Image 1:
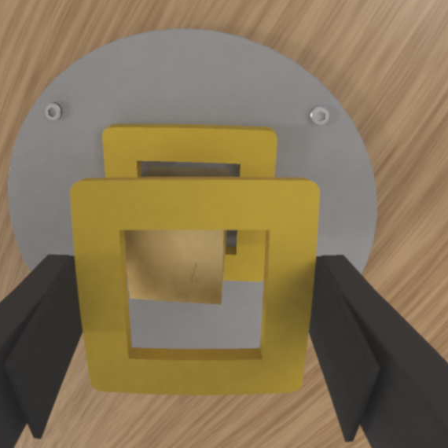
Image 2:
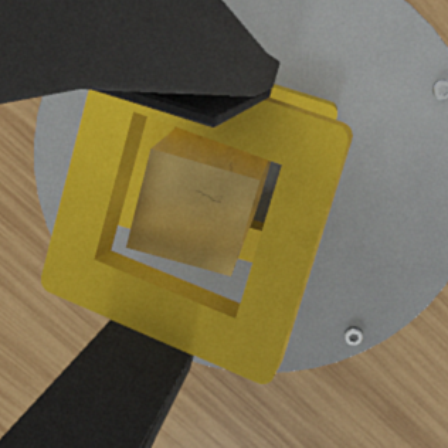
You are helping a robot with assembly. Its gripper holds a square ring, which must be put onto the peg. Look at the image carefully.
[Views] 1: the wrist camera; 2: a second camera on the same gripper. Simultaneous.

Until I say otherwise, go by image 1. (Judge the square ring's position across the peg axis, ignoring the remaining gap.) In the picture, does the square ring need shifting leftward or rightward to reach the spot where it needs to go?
It needs shifting leftward.
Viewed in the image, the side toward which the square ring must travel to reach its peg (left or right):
Left
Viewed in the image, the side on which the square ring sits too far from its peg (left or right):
Right
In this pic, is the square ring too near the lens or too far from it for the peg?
Too far
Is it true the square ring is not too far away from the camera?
No
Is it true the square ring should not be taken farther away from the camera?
Yes
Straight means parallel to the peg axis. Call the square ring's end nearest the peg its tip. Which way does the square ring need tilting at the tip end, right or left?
Right
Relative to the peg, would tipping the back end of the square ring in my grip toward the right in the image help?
No
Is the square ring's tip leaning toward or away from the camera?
It's leaning away from the camera.
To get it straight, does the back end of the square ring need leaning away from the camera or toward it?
Away from the camera
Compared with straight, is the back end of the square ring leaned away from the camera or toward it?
Toward the camera
